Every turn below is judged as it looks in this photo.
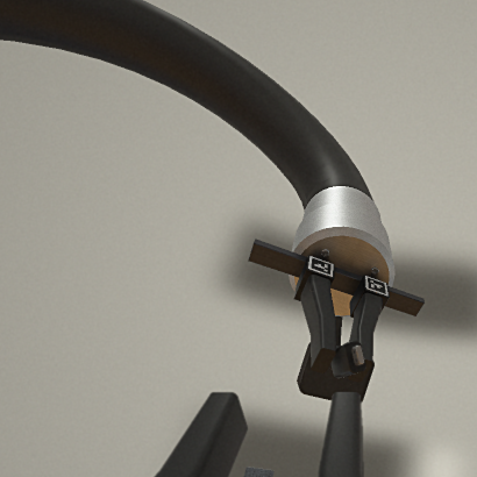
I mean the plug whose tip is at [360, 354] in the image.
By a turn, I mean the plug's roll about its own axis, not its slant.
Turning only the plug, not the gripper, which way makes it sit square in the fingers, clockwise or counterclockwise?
Clockwise
